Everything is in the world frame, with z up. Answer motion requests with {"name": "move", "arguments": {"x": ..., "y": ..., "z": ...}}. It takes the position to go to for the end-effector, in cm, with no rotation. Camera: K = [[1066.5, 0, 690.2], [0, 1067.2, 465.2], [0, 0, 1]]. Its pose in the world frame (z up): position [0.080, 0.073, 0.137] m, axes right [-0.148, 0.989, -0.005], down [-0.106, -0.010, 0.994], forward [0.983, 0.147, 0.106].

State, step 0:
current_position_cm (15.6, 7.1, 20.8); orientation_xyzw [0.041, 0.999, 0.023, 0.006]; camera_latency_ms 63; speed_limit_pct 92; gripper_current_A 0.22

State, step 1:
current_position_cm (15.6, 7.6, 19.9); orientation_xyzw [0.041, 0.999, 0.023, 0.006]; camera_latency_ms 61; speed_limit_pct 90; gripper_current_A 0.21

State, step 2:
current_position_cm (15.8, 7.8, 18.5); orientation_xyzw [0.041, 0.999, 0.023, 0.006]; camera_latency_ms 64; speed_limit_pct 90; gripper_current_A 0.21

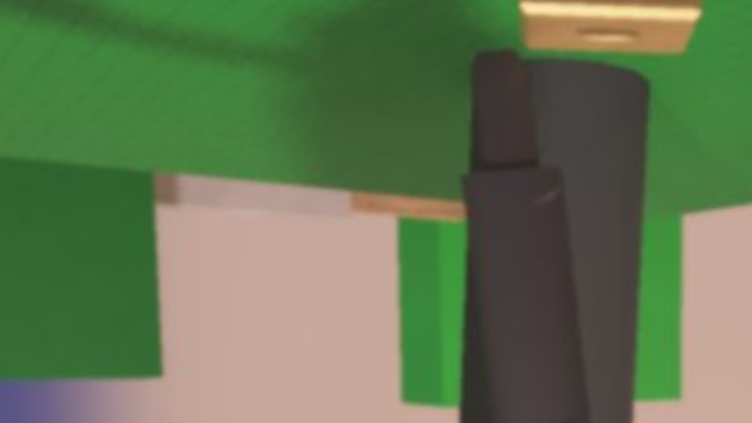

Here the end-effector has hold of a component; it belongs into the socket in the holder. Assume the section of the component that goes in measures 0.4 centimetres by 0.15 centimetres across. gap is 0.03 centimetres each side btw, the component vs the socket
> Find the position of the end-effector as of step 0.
(15.6, 7.1, 20.8)
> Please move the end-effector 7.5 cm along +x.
{"name": "move", "arguments": {"x": 23.3, "y": 7.8, "z": 18.5}}
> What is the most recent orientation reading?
[0.041, 0.999, 0.023, 0.006]
